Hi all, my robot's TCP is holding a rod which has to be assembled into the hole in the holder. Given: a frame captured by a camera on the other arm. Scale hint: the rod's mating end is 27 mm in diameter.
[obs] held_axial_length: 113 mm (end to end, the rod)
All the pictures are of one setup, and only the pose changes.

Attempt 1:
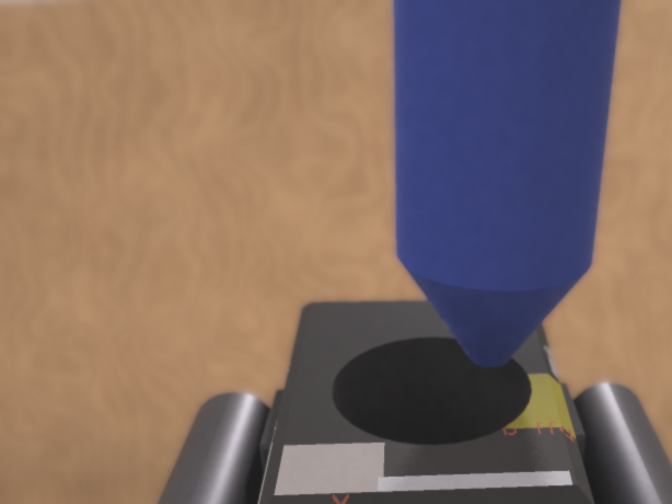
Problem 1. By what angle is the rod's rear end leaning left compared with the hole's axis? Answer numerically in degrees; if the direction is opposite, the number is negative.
-1

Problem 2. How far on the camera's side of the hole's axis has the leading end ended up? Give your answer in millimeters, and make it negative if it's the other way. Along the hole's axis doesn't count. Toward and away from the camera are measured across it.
-7

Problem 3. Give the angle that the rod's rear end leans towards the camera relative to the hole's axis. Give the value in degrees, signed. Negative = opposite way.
-4

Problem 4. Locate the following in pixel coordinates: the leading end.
(489, 358)

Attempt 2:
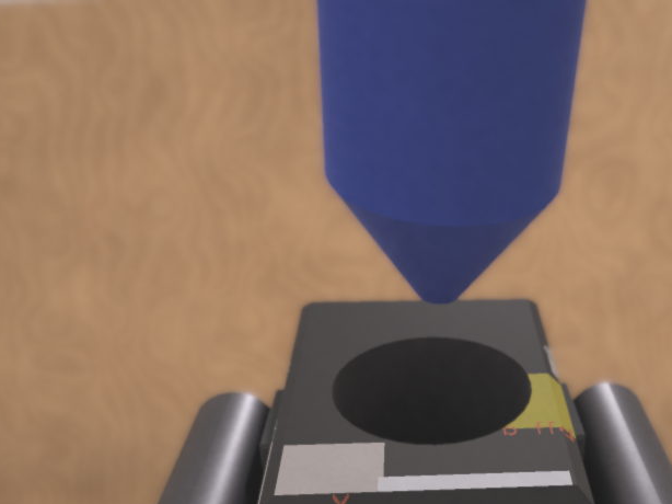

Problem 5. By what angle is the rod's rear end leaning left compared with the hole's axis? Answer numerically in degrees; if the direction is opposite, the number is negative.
-3

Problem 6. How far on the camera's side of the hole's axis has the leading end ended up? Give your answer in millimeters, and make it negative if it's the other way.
3

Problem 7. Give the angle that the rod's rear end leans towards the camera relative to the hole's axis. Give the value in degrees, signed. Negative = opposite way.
5

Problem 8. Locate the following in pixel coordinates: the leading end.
(438, 292)

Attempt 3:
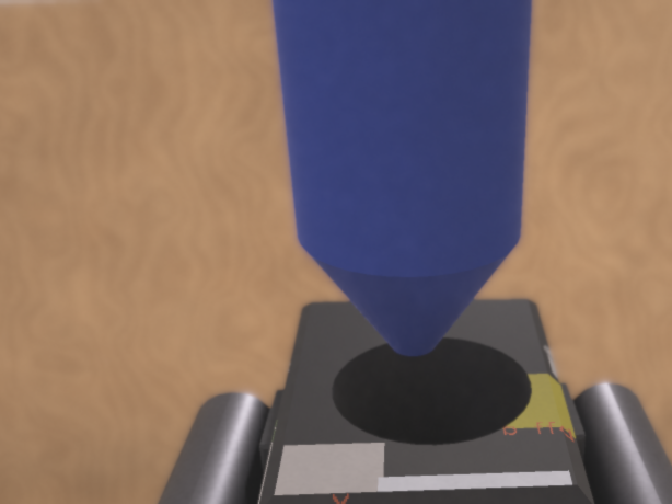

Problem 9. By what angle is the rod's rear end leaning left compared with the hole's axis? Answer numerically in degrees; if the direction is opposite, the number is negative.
0

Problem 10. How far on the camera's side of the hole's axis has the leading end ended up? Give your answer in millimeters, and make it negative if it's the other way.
2

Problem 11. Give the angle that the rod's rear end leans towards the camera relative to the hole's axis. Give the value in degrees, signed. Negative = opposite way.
0

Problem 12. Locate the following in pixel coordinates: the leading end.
(413, 345)

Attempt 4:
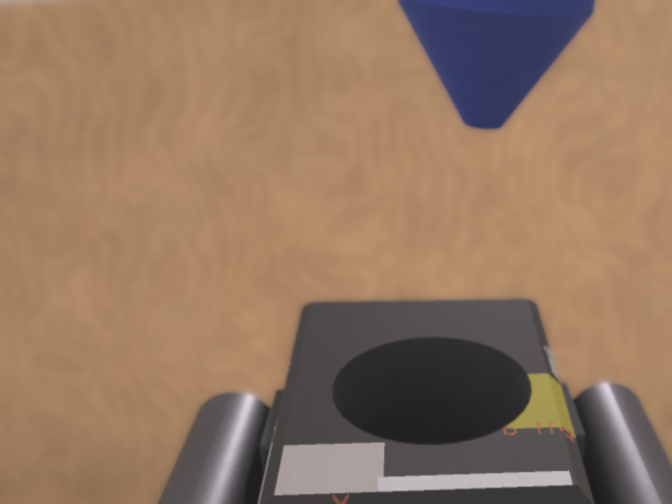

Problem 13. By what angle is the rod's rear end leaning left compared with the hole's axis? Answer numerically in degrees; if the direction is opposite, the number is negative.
-4

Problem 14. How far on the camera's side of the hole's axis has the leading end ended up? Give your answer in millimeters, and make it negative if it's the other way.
-23

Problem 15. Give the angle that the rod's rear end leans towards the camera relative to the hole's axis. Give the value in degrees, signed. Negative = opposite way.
-3

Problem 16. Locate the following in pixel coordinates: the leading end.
(482, 125)

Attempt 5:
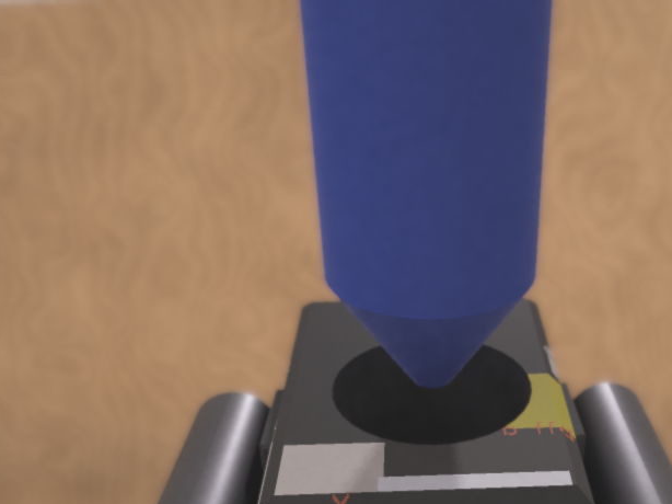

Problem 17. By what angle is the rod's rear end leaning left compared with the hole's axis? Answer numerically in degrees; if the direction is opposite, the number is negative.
0

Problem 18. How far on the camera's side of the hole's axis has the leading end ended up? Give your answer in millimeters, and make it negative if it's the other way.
0

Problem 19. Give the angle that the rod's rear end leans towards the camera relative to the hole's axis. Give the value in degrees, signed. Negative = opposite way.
0

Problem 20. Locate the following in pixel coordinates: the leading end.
(432, 376)

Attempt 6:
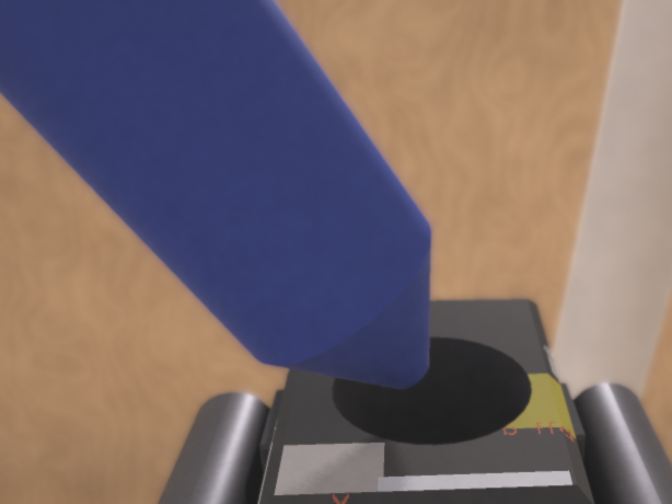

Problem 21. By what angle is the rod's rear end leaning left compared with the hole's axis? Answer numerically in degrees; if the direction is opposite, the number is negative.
32

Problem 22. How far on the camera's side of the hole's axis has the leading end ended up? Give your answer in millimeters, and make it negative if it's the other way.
3

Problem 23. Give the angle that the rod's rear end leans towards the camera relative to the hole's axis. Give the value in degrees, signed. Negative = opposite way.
5

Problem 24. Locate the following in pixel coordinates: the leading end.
(411, 373)

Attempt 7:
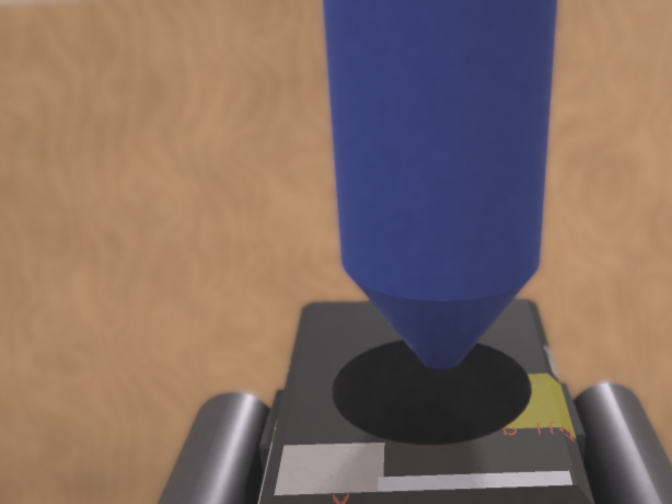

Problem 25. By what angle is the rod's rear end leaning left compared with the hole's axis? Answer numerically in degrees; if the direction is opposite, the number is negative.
0

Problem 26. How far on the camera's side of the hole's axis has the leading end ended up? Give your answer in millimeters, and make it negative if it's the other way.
-7

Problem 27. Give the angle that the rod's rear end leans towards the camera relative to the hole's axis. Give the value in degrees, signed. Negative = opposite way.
0

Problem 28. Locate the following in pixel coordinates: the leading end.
(441, 359)

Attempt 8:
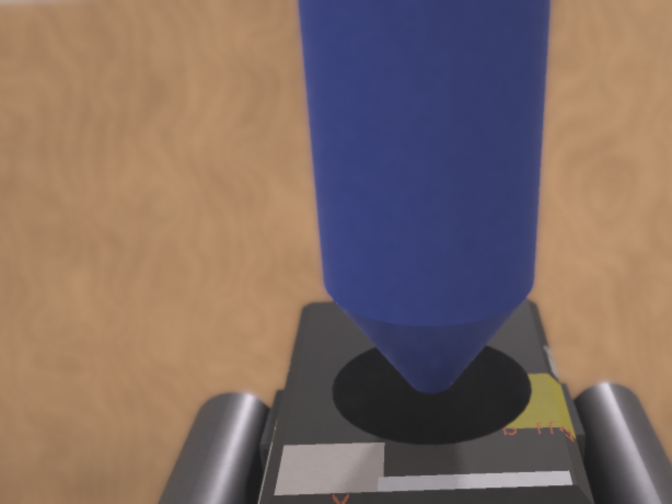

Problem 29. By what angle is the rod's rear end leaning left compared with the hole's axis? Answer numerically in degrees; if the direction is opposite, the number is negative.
0

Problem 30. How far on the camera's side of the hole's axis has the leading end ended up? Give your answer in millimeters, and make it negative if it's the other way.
0

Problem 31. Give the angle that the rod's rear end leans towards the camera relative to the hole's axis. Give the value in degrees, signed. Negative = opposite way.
0

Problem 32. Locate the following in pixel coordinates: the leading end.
(431, 382)
